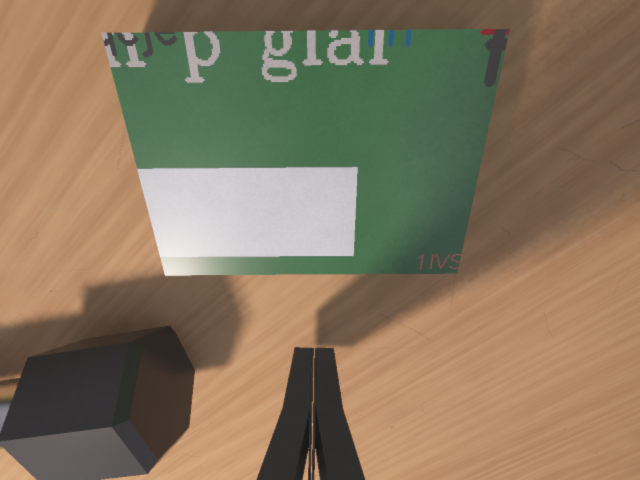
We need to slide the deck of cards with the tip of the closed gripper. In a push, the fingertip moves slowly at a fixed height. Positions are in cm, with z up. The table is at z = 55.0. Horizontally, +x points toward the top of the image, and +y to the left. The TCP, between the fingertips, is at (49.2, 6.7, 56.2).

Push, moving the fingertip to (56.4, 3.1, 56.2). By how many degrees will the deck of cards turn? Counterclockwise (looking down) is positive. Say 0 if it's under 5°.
34

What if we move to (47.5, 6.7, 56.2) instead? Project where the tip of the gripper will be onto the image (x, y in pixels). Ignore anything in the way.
(314, 397)
